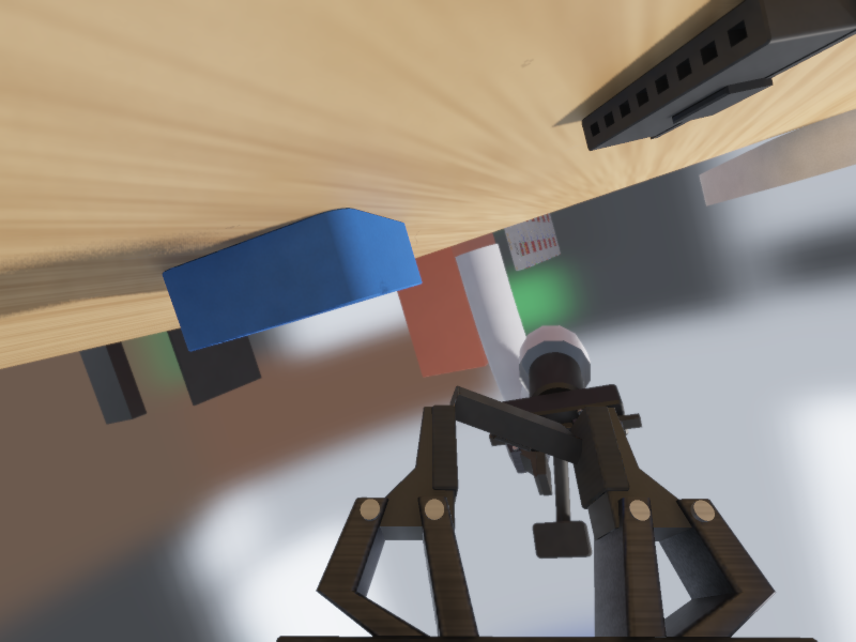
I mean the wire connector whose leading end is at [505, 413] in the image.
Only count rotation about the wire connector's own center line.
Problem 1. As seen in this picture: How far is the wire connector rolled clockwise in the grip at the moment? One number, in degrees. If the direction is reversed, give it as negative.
20
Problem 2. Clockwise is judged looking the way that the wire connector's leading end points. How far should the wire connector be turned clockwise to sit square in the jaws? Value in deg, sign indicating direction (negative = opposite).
-20
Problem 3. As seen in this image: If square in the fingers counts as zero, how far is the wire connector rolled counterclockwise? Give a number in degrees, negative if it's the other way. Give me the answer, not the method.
-20
